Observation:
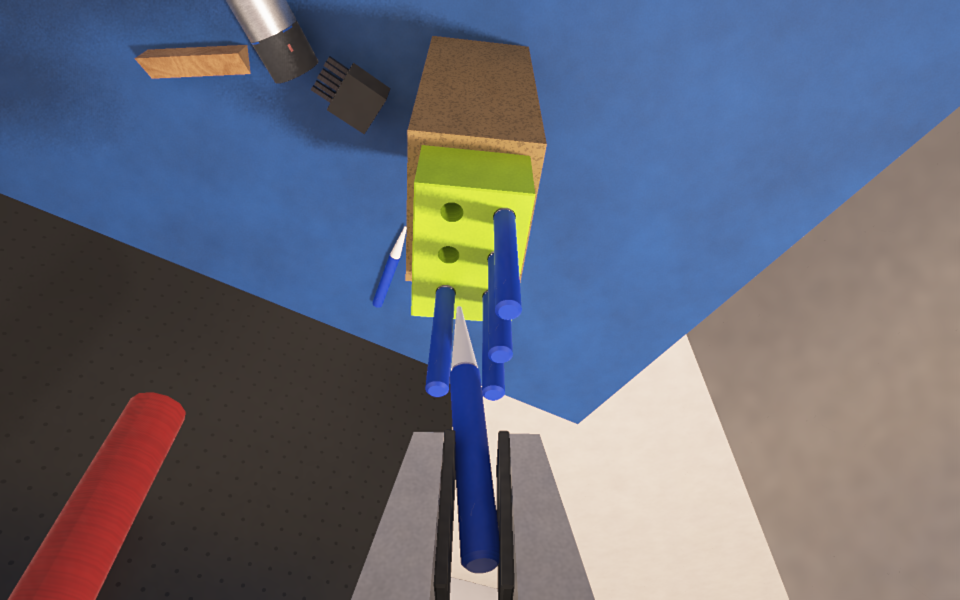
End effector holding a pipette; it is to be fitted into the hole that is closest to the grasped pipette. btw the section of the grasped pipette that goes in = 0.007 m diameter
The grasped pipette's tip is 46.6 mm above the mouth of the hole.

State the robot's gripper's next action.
Swing the pipette's back end 5 deg to the left and 4 deg away from the viewer, pivoting on its tip. Shift the pipette 4.6 mm to the left and 3.2 mm toward the viewer. Then guide it straight in.
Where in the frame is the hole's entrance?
[451, 212]
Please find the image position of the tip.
[459, 308]
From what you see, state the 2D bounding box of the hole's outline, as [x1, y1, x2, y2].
[440, 202, 463, 222]
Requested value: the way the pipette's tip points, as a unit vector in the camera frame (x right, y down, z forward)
[-0.09, -0.62, 0.78]
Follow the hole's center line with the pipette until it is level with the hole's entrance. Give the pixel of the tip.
[464, 221]
